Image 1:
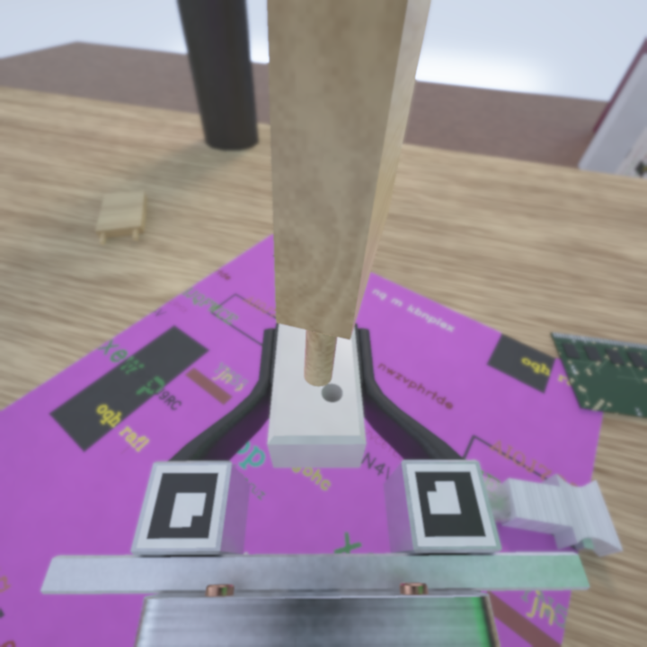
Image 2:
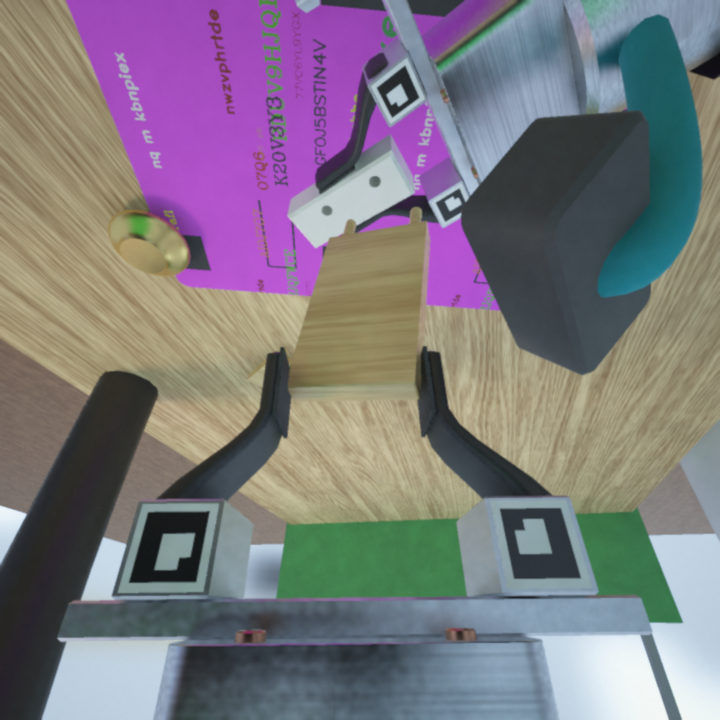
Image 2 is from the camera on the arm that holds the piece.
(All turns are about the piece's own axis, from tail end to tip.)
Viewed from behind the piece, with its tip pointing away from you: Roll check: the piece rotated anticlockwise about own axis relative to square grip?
yes

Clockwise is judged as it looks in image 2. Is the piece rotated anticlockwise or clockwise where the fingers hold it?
anticlockwise

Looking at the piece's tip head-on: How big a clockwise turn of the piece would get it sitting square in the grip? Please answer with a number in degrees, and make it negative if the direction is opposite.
-17
